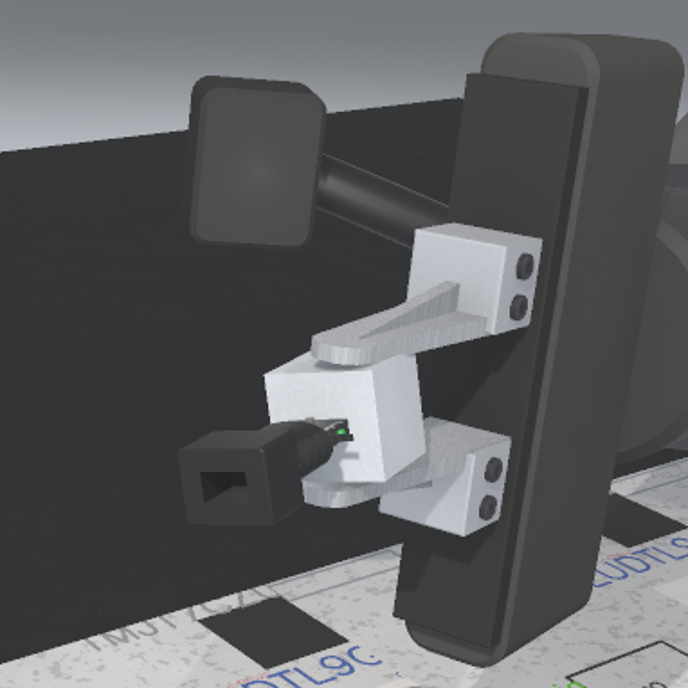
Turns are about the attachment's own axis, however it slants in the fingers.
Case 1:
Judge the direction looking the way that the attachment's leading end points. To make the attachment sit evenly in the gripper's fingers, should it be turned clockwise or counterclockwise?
Counterclockwise
